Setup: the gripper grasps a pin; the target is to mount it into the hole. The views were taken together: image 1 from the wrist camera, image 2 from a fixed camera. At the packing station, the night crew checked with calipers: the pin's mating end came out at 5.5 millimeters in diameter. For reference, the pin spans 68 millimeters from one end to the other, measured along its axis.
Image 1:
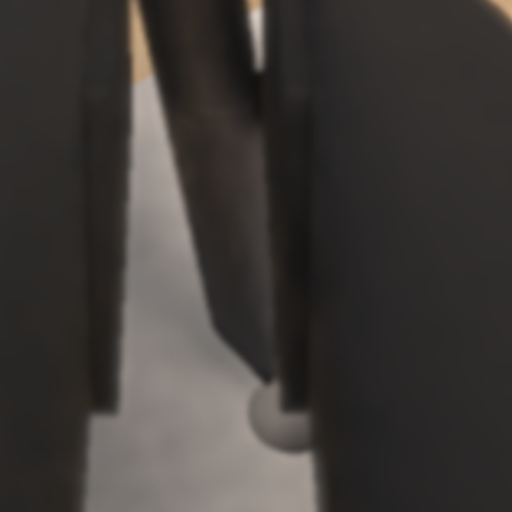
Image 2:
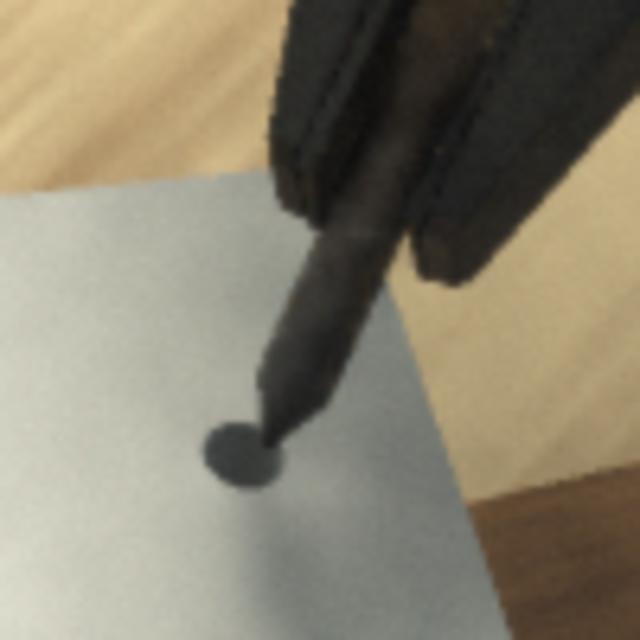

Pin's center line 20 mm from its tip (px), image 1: (232, 199)
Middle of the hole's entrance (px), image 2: (243, 455)
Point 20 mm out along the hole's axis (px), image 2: (273, 284)
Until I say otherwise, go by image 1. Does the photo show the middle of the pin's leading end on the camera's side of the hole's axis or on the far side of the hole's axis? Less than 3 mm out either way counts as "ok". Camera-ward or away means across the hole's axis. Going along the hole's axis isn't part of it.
ok
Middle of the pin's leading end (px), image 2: (267, 445)
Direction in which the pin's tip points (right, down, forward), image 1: [0.12, 0.63, 0.76]
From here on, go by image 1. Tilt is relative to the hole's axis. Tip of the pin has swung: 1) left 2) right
2
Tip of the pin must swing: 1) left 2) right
1
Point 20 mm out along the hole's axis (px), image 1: (311, 233)
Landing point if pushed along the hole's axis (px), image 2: (262, 471)
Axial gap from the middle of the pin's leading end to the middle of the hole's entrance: 3.0 mm
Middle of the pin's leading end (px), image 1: (268, 380)
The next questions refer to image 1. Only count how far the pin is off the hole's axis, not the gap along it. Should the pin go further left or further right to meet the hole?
right
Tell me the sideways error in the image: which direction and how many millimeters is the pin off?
Left, 1.8 mm
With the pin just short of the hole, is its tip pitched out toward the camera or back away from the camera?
Back away from the camera
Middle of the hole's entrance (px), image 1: (293, 413)
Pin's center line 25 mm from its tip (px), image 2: (353, 250)
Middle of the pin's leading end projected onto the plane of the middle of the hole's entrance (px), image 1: (266, 405)
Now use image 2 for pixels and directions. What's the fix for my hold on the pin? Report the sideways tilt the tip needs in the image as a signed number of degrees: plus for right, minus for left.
8°
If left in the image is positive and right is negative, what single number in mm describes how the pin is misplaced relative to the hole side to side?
-1.5 mm
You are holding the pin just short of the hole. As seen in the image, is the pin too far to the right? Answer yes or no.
Yes
